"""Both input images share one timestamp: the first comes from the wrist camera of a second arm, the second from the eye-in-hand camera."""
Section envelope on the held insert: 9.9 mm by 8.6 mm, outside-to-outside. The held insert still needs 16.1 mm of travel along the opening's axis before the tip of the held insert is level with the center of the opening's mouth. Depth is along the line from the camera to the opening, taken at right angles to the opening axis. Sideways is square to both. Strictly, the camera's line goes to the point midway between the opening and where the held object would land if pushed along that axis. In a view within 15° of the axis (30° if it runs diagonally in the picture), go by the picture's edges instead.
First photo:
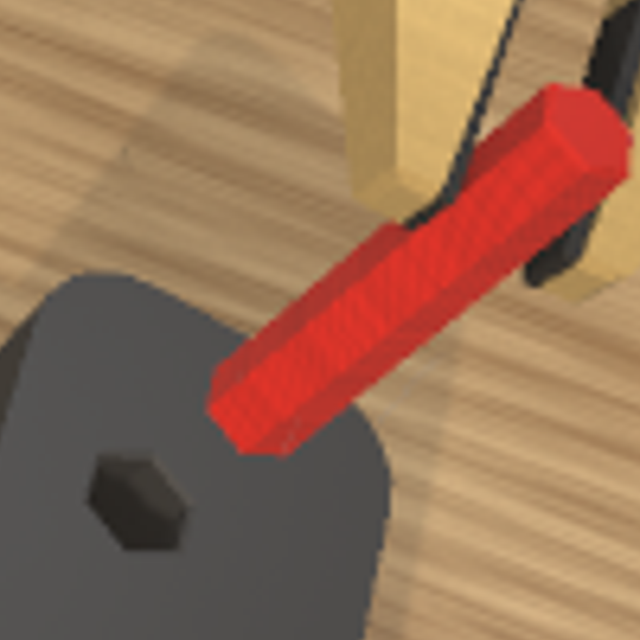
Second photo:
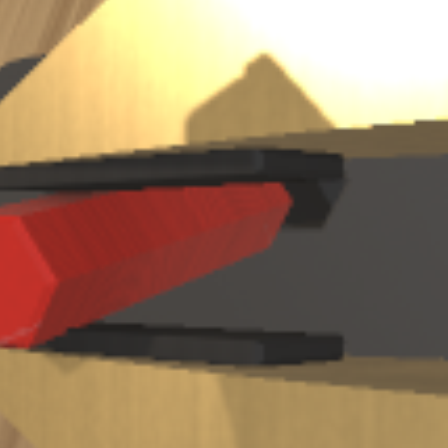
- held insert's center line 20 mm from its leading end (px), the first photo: (384, 300)
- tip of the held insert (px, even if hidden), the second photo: (244, 201)
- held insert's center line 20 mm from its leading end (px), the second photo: (157, 229)
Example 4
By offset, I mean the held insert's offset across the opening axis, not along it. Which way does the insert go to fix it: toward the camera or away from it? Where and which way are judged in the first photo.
Toward the camera, 1.7 mm.
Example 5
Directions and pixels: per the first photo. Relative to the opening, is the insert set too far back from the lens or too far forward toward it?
Too far back from the lens, 1.7 mm.
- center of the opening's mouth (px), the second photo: (295, 182)
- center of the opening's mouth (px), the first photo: (140, 502)
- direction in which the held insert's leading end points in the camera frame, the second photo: [0.45, -0.15, 0.88]
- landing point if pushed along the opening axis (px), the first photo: (157, 500)
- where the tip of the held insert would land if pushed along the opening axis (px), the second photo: (306, 196)
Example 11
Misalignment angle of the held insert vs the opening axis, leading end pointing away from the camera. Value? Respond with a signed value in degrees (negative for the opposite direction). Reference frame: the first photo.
-5
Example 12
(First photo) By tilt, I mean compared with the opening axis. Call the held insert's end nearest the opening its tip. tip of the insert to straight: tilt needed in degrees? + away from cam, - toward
+5°
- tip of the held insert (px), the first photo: (246, 415)
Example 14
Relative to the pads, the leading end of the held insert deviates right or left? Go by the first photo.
left
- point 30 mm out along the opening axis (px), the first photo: (312, 338)
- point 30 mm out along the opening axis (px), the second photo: (165, 189)
